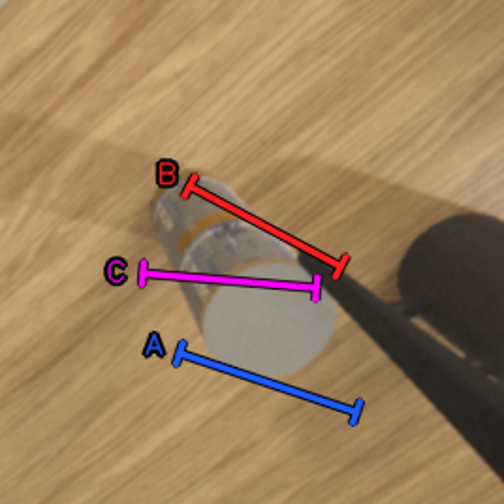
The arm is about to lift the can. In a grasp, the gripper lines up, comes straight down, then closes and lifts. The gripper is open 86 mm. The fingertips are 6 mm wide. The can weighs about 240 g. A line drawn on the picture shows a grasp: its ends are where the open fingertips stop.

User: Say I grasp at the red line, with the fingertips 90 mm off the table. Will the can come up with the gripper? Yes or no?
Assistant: No
